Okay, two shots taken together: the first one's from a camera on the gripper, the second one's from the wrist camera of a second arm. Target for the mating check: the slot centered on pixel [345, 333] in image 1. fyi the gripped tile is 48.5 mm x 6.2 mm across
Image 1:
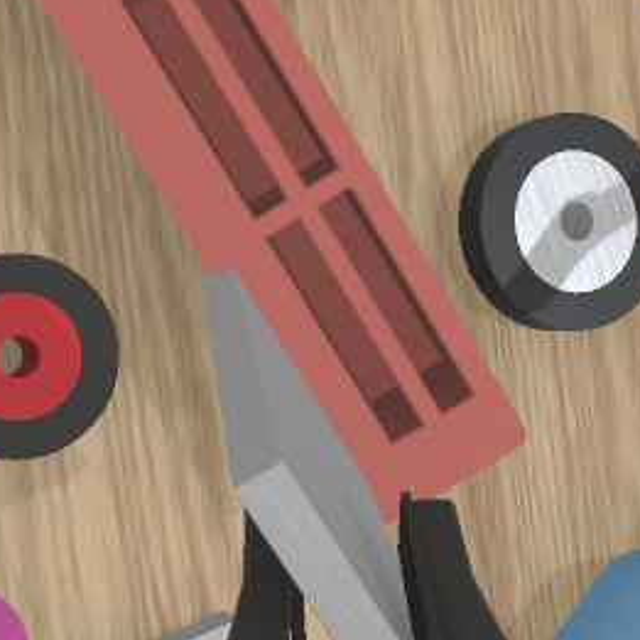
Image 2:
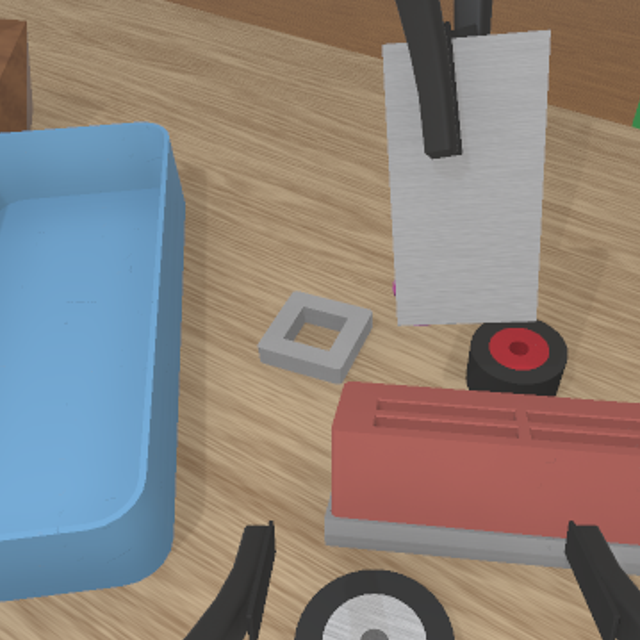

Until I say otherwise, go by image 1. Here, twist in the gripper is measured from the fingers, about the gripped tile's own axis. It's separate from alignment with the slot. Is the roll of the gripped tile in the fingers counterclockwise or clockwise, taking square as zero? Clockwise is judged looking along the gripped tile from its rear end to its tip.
Counterclockwise
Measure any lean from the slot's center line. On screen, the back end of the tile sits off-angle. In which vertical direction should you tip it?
Up
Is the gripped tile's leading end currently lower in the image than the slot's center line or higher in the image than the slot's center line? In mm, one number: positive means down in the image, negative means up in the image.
4
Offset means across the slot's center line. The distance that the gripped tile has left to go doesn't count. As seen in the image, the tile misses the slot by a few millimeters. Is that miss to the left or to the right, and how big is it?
To the left, 14 mm
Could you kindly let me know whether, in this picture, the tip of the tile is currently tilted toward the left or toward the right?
The tip is tilted toward the left.
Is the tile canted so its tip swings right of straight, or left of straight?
Left
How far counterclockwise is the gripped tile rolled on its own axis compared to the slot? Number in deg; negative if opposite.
0
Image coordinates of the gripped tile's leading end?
(286, 385)
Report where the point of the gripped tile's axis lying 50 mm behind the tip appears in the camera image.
(323, 501)
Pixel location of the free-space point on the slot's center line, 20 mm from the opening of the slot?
(357, 354)
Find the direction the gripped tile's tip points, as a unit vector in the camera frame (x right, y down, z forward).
[-0.07, -0.29, 0.96]
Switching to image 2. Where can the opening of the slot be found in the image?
(446, 409)
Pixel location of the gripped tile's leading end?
(465, 320)
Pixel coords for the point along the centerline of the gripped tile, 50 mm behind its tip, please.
(465, 173)
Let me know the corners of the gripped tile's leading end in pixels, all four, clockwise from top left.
(398, 319), (534, 315), (536, 321), (397, 326)
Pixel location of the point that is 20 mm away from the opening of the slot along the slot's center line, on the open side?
(451, 359)
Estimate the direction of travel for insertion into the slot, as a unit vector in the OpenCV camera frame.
[-0.03, 0.86, 0.51]
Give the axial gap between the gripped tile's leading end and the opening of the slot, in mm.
29 mm
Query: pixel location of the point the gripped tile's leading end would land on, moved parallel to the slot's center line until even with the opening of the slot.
(457, 393)
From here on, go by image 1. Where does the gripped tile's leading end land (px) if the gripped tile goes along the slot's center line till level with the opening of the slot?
(277, 351)
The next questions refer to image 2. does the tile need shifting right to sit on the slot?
no
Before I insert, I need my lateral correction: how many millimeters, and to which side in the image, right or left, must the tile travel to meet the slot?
3 mm, left
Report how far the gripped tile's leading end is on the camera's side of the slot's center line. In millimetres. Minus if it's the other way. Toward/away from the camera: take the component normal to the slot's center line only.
-14
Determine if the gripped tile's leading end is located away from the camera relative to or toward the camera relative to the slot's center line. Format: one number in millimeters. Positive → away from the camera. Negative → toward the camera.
14
